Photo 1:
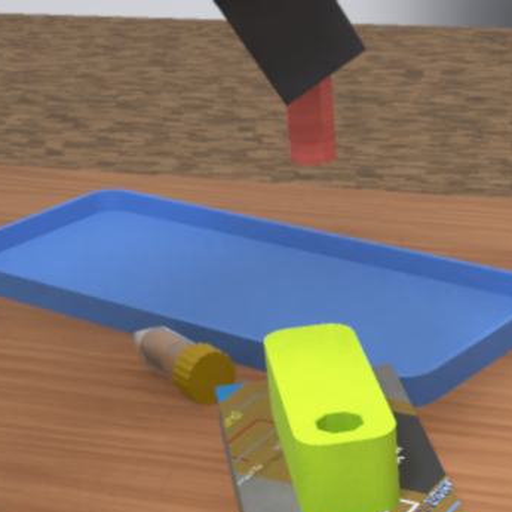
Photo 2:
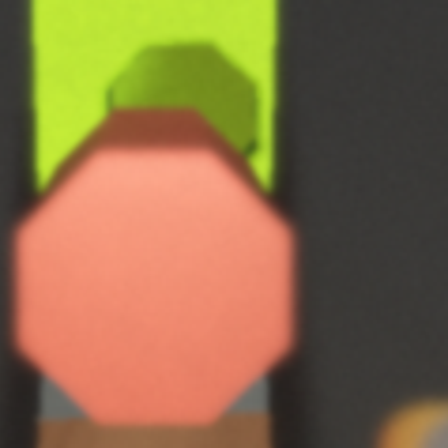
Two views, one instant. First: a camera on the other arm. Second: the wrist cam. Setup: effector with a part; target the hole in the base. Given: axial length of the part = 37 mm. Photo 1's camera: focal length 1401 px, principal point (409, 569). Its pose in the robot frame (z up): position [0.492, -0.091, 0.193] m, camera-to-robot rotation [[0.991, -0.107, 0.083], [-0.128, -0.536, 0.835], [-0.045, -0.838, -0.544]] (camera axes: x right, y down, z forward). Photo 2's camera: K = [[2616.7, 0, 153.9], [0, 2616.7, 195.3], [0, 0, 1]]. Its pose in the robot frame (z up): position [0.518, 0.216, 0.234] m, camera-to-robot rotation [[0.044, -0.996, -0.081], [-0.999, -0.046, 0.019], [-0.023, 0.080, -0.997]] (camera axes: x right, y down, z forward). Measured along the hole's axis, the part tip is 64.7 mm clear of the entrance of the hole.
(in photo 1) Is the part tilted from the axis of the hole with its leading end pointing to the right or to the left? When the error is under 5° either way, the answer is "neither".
neither

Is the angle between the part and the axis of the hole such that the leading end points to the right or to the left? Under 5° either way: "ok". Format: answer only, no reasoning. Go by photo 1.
ok

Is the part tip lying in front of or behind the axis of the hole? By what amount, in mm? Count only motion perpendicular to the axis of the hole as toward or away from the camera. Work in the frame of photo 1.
0 mm

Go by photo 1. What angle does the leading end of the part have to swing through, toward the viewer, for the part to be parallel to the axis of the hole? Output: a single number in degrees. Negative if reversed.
1.3
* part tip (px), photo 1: (313, 157)
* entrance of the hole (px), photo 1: (339, 421)
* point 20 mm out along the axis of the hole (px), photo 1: (333, 345)
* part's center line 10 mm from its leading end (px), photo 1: (309, 111)
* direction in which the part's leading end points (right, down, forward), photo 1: [0.04, 0.83, 0.56]
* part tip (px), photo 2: (154, 205)
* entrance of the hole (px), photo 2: (181, 120)
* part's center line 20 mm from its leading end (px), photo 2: (154, 243)
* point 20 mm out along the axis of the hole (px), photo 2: (177, 135)
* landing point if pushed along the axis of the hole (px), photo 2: (174, 133)
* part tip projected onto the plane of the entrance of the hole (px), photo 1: (334, 420)

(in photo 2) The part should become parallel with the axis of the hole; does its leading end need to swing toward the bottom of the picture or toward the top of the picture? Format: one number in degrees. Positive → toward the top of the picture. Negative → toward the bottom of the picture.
0.1
